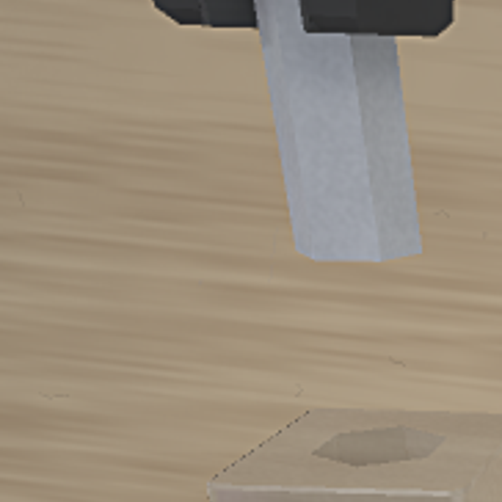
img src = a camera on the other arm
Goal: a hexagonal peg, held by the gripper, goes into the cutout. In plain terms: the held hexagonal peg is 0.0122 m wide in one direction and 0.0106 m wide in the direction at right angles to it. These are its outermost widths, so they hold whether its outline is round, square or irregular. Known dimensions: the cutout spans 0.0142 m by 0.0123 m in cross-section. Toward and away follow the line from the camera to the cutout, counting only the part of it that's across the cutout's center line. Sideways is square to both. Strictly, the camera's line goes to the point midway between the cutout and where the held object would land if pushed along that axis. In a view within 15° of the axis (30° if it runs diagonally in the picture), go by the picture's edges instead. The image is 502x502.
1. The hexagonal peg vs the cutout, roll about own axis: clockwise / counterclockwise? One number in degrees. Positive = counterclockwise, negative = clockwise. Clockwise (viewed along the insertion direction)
-22
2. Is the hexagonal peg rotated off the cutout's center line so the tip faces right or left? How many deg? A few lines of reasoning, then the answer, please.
Tip at [359, 252]
20 mm back along its center line: [328, 38]
If it were straight, that would be at [328, 38]
The difference has a component of 0.0 px right
At about 11.43 px/mm, that's 0.0 / 11.43 = 0.0 mm
Its rear end leans asin(0.0 / 20) = 0° that way
Answer: 0 degrees
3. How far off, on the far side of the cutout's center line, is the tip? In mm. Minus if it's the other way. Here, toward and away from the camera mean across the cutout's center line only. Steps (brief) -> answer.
Tip at [359, 252], cutout at [381, 445]
Gap along the axis ≈ 20.3 mm
Pushed straight in, it lands at [387, 440]
Its miss has a component of 5.0 px farther from the camera
Scale that way ≈ 2.75 px/mm
Offset = 5.0 / 2.75 = 1.8 mm
Answer: 1.8
